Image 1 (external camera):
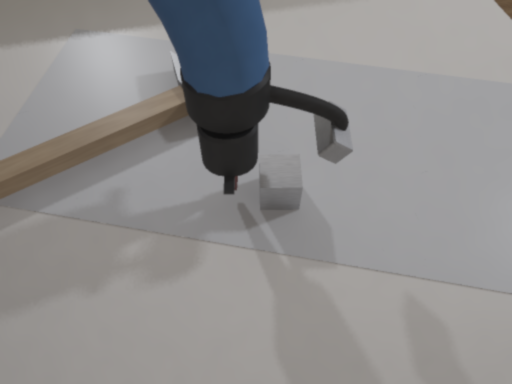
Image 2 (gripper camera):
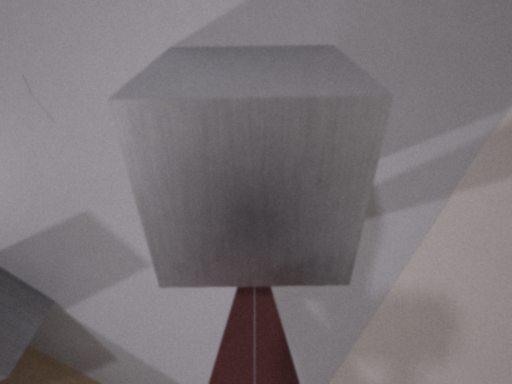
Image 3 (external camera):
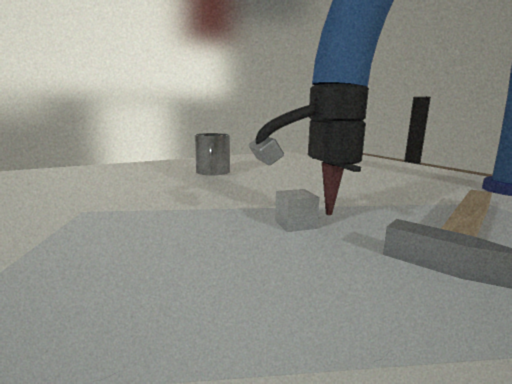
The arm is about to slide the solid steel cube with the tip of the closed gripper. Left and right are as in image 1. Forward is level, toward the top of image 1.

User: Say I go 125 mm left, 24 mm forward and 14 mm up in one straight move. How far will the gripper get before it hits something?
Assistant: All the way
